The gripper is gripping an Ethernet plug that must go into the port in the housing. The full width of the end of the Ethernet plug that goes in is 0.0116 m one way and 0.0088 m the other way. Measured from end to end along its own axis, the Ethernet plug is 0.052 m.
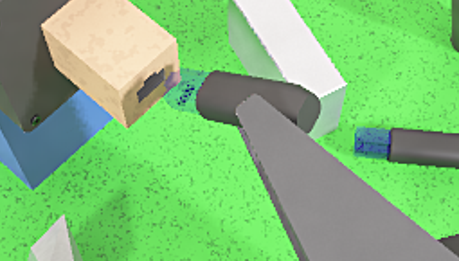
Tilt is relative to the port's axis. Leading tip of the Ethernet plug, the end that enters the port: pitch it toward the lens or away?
Toward the lens
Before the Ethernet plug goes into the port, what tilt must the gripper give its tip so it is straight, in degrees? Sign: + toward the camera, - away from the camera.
+24°
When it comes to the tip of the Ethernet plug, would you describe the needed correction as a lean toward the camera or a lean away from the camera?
Toward
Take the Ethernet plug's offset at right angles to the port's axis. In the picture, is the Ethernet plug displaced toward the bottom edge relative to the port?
No
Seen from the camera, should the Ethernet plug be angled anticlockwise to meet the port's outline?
No
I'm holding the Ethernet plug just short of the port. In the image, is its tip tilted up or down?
Down
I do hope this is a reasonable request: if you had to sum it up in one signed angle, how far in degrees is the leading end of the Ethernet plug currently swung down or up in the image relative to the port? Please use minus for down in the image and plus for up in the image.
-20°
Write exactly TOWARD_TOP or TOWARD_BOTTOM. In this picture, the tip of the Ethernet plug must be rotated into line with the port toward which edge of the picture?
TOWARD_TOP
